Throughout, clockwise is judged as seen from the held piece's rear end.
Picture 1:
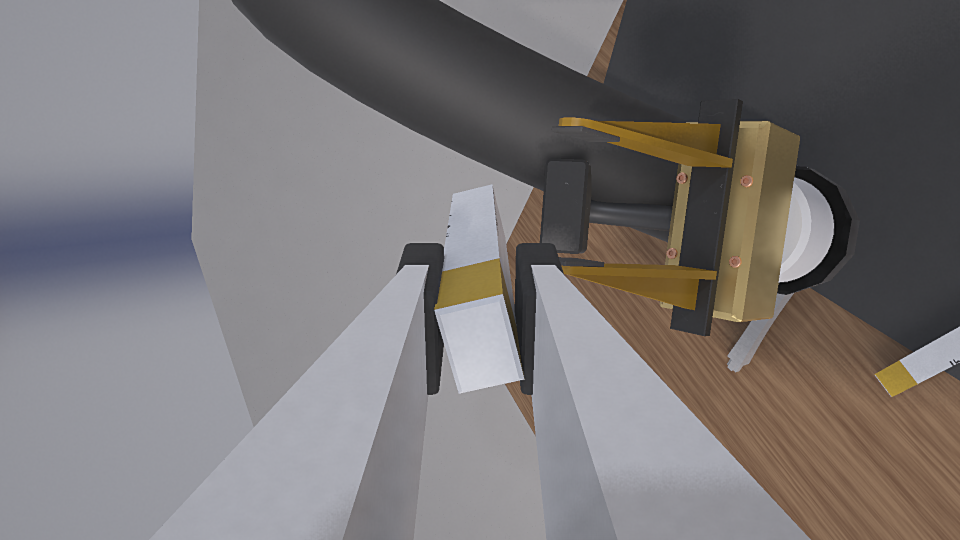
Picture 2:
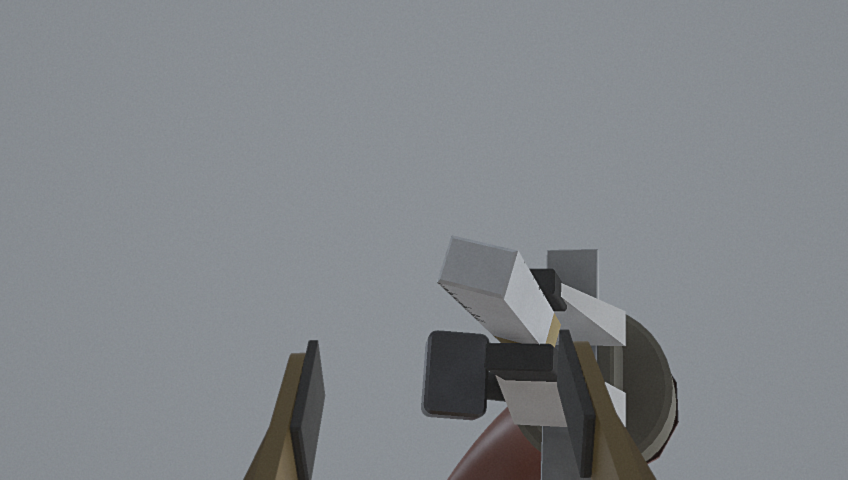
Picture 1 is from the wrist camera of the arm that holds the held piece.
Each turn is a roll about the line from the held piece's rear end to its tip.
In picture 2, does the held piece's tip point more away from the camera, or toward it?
toward

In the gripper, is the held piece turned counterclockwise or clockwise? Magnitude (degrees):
counterclockwise, 14°
